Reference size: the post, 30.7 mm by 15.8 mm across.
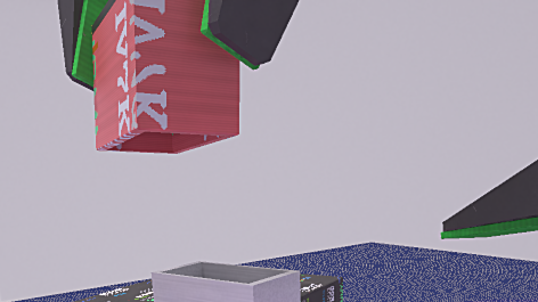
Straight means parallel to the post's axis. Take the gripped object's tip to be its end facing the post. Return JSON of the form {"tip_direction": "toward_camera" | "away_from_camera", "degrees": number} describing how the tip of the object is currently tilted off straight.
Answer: {"tip_direction": "toward_camera", "degrees": 4.8}

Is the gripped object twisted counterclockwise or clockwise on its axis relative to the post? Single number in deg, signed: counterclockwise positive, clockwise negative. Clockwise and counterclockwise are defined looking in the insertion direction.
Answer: -22.2

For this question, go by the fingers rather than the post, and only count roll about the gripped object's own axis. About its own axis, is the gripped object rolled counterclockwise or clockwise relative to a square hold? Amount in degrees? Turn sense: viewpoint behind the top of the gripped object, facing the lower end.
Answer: clockwise, 23.1°

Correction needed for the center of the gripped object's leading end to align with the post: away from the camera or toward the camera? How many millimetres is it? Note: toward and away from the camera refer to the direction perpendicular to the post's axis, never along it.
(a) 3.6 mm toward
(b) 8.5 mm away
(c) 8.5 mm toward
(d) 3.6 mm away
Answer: c

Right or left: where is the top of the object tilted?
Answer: right

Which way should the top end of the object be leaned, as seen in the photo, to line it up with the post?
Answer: Left
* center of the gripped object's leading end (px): [160, 143]
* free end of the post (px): [222, 271]
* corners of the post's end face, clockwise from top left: [151, 272], [198, 261], [299, 270], [252, 285]
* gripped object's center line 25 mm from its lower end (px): [158, 24]
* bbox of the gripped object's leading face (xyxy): [96, 129, 239, 154]
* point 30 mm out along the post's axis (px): [213, 131]
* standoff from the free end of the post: 28.7 mm
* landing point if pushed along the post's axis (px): [171, 268]
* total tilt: 6.0°
